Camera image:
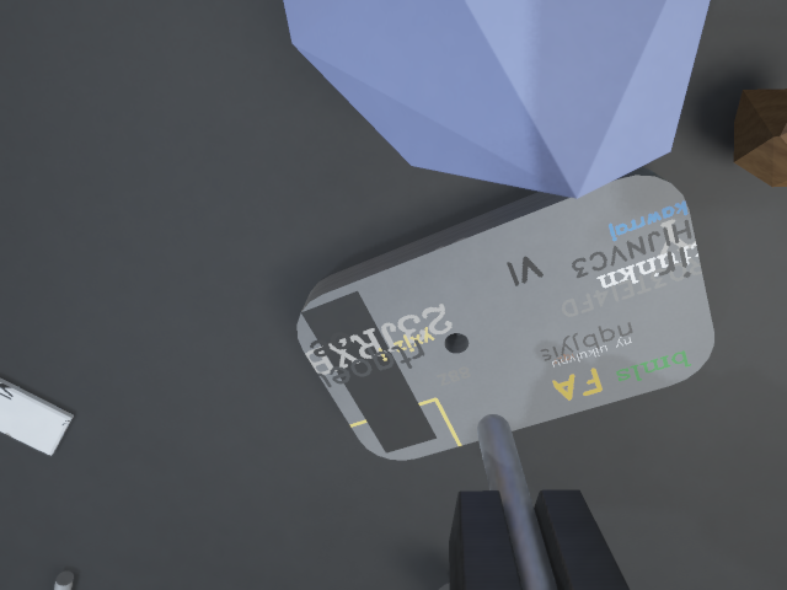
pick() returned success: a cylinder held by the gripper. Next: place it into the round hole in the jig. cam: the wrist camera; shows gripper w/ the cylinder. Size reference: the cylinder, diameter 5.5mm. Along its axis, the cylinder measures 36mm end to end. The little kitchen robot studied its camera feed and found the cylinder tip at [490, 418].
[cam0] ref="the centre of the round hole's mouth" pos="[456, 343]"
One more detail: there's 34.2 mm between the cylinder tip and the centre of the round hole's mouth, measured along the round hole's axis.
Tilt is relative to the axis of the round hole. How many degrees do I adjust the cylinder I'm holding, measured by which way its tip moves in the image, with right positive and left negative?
5°
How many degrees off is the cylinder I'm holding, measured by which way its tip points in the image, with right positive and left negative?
-5°
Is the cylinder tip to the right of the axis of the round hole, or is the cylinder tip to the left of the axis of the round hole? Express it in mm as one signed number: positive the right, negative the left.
4.8
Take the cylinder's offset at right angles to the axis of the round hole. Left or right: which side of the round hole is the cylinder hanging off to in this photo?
right
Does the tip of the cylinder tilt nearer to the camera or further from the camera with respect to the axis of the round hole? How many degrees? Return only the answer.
nearer, 8°
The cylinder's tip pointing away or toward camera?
toward
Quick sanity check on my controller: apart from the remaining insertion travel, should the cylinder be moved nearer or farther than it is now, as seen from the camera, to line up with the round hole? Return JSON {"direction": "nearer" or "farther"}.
{"direction": "farther"}
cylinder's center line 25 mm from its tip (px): [529, 569]
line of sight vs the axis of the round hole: 33°
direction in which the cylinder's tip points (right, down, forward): [-0.04, -0.57, 0.82]
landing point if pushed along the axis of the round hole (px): [474, 316]
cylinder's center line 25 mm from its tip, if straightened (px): [512, 554]
